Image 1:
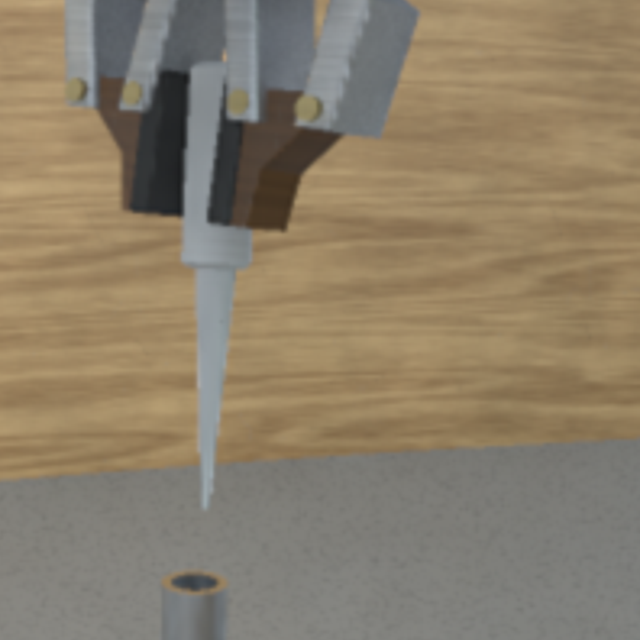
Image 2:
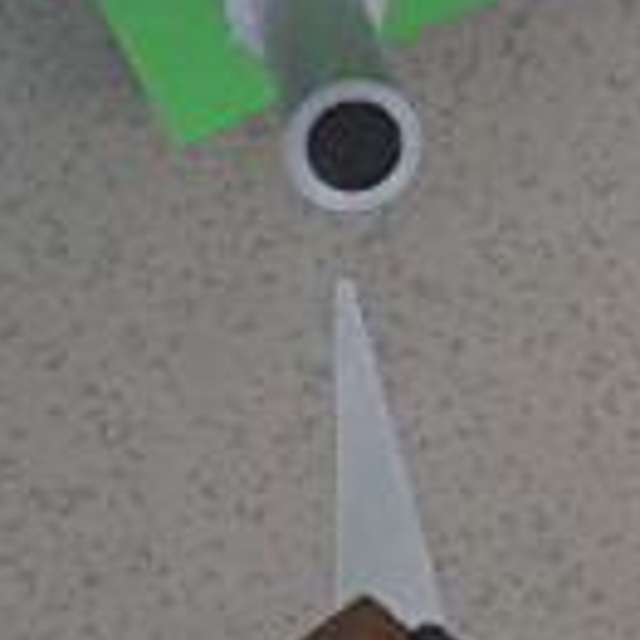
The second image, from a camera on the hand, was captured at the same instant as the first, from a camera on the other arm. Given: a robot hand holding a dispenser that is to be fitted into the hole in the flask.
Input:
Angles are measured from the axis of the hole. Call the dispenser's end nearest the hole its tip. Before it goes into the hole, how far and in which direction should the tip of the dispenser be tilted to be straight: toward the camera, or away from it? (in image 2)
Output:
7.0° away from the camera
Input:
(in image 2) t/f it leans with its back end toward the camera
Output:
false
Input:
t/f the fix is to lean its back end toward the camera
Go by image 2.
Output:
true
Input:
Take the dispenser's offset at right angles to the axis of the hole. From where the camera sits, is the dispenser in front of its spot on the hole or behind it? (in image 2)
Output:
behind
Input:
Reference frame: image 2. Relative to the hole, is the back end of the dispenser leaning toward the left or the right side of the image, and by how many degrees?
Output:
Toward the left side, 3.8 degrees
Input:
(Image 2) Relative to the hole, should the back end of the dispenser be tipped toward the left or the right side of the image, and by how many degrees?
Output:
Toward the right side, 3.8 degrees
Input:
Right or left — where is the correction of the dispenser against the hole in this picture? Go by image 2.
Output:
Right
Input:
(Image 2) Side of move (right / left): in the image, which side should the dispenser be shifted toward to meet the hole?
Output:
Right
